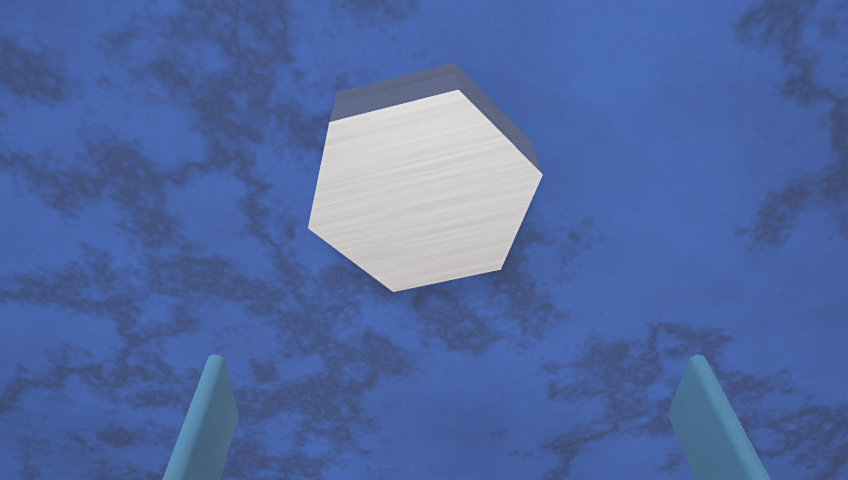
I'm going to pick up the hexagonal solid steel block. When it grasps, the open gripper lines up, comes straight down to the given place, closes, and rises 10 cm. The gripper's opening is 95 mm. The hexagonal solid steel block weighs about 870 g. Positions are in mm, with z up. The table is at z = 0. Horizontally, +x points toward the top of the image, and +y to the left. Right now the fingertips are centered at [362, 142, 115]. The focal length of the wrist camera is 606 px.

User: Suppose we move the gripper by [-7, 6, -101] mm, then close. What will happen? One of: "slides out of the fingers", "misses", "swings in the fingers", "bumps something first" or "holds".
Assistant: holds
